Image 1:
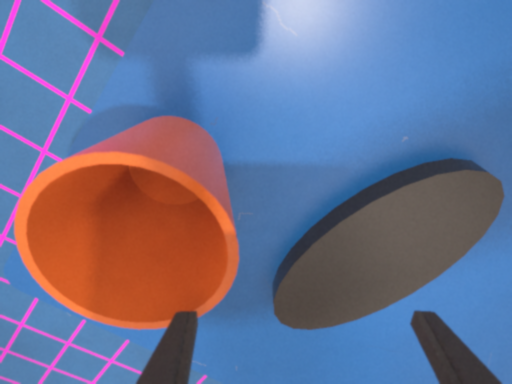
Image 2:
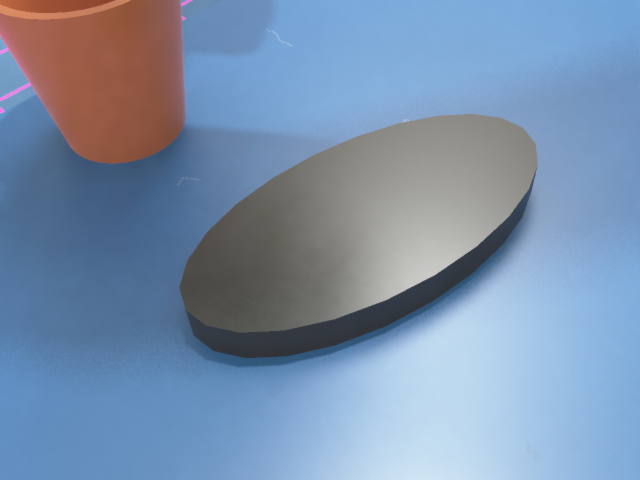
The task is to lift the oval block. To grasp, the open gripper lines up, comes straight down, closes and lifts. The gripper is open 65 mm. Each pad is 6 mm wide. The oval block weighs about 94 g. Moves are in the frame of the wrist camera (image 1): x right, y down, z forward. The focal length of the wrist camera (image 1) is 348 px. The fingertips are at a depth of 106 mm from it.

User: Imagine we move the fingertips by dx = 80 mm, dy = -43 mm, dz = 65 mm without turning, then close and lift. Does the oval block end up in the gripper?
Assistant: No
